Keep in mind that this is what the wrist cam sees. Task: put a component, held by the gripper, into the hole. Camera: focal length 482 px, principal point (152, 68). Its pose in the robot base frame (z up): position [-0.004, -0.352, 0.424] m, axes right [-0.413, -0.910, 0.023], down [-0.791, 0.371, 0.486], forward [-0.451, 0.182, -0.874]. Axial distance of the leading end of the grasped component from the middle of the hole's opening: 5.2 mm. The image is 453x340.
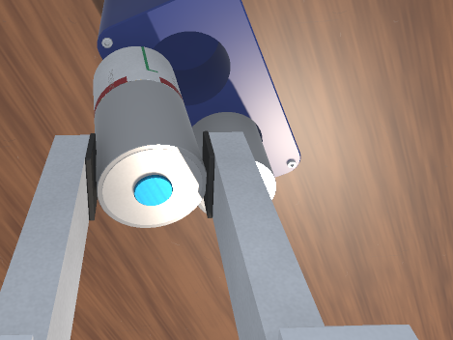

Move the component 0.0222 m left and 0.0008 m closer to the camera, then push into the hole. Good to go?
No. That move goes the wrong way. Swing the component's back end 6° left, pivoting on its tip. Shift the component 0.0222 m right and 0.0008 m closer to the camera. Then guide it straight in.
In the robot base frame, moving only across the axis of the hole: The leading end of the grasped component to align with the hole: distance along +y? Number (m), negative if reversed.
-0.0212
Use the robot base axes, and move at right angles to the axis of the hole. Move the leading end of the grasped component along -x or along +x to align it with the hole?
-x
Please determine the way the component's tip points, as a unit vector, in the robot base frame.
[0.05, 0.09, -0.99]
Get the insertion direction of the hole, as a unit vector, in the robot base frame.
[0.00, 0.00, -1.00]
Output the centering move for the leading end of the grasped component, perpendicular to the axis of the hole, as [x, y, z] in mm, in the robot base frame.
[-6.9, -21.2, 0.0]
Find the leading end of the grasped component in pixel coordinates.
(134, 82)
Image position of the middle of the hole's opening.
(187, 70)
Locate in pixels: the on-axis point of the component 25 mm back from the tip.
(140, 118)
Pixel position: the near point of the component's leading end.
(130, 46)
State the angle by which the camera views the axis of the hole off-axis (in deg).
30
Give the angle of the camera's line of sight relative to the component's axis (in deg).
31
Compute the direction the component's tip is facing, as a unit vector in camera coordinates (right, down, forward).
[-0.12, -0.49, 0.86]
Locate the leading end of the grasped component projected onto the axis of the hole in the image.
(189, 76)
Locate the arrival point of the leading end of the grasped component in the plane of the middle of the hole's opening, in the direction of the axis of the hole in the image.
(134, 75)
